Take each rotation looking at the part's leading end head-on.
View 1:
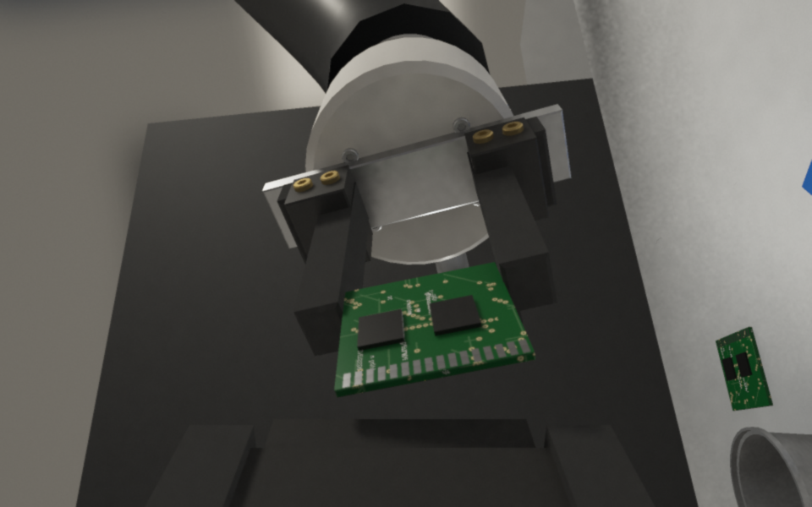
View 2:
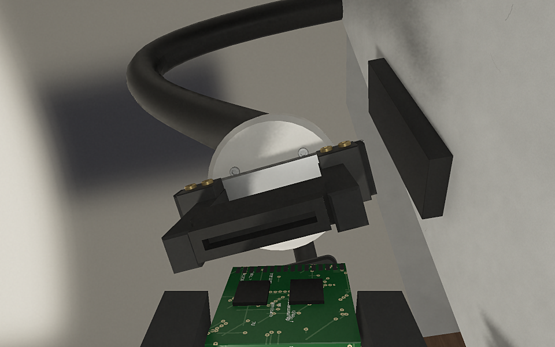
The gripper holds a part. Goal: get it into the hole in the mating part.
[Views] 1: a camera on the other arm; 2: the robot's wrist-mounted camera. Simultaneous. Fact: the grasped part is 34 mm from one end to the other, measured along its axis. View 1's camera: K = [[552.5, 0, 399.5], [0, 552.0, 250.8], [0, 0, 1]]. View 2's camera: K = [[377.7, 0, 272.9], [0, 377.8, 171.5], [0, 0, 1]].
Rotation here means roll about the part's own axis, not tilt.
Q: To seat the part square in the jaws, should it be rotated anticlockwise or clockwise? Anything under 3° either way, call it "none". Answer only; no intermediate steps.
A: Anticlockwise
